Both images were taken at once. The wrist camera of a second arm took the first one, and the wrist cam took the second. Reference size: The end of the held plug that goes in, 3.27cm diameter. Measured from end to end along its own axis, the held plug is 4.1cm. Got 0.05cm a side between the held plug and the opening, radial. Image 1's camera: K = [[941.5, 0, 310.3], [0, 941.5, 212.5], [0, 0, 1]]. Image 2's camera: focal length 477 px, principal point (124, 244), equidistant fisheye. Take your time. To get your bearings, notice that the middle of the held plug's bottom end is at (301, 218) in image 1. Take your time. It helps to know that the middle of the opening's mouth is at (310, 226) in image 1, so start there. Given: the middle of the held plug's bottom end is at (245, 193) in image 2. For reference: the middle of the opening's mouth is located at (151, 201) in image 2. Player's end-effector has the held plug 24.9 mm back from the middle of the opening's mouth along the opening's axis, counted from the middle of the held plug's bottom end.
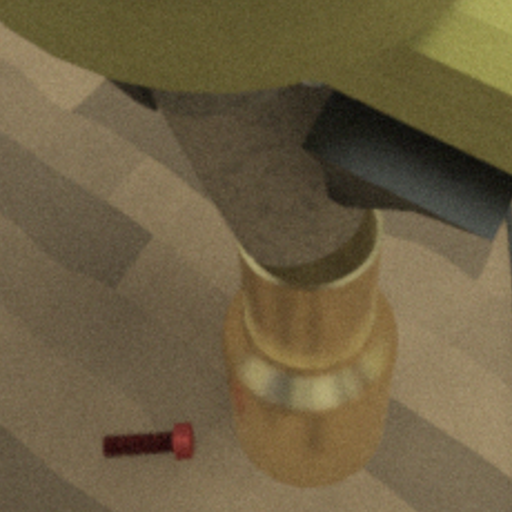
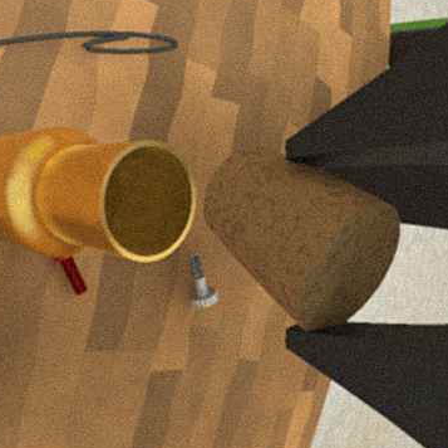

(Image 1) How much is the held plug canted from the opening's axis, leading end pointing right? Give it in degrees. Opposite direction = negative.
17
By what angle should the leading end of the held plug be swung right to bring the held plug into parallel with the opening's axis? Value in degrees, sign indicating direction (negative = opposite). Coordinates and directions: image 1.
-17
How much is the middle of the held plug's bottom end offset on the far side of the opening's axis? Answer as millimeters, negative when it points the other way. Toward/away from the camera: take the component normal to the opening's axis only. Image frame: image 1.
-14.5
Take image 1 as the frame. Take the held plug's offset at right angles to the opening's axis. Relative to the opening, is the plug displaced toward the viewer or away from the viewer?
Toward the viewer
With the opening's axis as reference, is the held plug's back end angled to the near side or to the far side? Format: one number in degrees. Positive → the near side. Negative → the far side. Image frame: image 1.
-15
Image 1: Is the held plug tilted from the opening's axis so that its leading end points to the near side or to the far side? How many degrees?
near side, 15°
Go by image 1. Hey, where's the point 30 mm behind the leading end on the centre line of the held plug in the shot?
(257, 108)
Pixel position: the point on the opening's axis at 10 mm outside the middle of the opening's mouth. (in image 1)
(310, 203)
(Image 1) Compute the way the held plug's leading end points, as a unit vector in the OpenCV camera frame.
[0.28, 0.73, 0.63]
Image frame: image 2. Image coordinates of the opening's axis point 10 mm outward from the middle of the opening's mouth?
(172, 203)
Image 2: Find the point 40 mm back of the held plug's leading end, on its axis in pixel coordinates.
(348, 268)
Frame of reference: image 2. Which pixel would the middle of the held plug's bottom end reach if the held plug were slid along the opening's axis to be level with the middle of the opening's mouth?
(186, 188)
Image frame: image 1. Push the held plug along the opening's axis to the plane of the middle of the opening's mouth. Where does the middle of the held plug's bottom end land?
(301, 277)
